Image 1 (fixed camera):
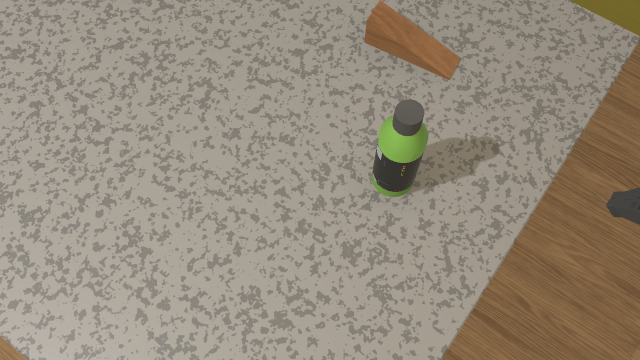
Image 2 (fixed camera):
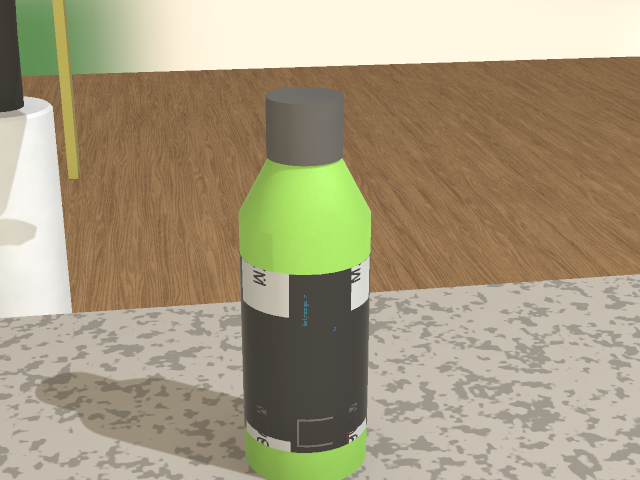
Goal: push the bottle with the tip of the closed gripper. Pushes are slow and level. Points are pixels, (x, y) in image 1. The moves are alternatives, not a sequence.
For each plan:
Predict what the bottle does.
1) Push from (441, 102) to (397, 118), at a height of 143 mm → It starts to tip over.
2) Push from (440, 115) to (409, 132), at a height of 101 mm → It starts to tip over.
